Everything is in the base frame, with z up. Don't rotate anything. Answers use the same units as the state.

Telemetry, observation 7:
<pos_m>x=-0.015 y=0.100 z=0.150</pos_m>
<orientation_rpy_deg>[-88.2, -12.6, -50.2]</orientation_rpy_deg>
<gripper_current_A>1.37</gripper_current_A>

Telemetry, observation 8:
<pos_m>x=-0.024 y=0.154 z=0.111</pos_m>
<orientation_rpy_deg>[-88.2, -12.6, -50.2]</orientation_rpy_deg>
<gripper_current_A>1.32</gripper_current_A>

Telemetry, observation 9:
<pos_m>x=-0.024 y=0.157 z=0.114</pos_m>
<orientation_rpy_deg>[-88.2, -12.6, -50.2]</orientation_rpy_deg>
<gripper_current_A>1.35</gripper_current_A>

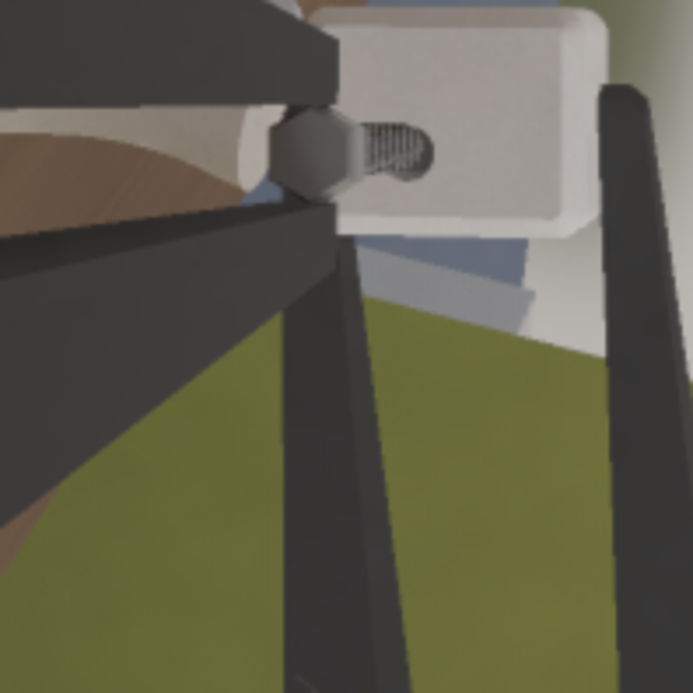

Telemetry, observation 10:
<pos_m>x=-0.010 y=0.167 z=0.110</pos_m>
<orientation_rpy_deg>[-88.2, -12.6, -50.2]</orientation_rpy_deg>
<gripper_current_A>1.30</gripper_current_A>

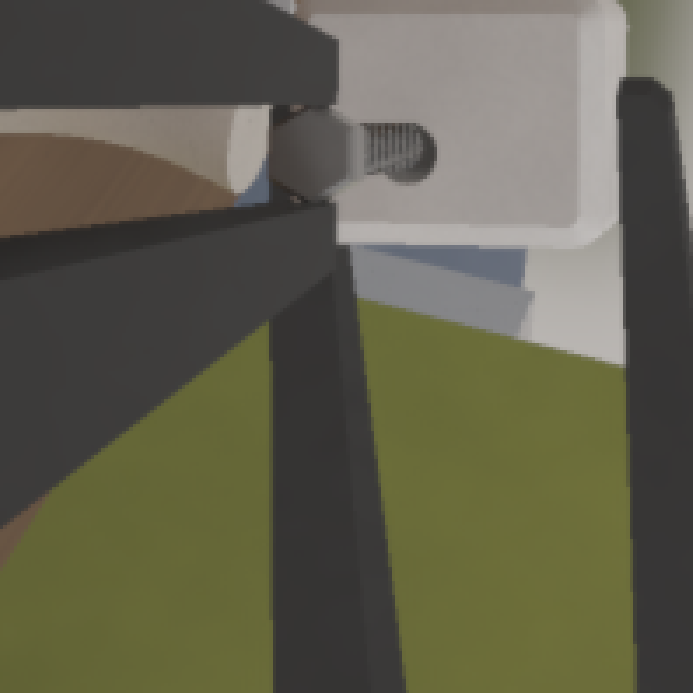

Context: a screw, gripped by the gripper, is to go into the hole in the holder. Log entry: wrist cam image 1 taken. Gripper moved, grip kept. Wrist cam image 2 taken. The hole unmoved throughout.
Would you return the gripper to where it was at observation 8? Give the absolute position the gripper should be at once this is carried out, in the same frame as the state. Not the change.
x=-0.024 y=0.154 z=0.111
